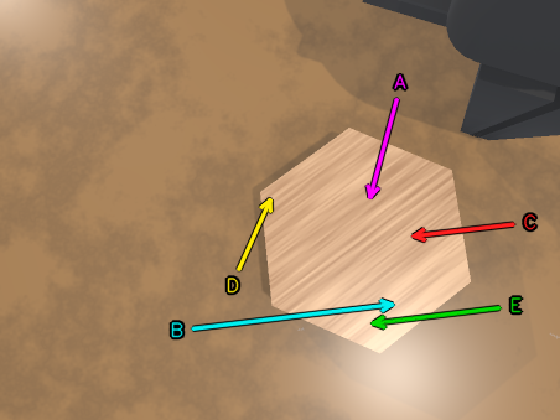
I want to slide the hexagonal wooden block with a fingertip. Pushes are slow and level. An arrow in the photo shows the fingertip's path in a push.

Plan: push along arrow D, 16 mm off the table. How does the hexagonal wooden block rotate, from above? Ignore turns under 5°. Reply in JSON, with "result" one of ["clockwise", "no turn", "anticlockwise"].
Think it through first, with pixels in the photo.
The push goes from (239, 269) to (270, 200).
In the photo, it goes mostly up.
The center of mass is at (360, 239).
The push's line passes left of the center of mass.
Pushing up, left of the center of mass, turns it clockwise.
Answer: {"result": "clockwise"}
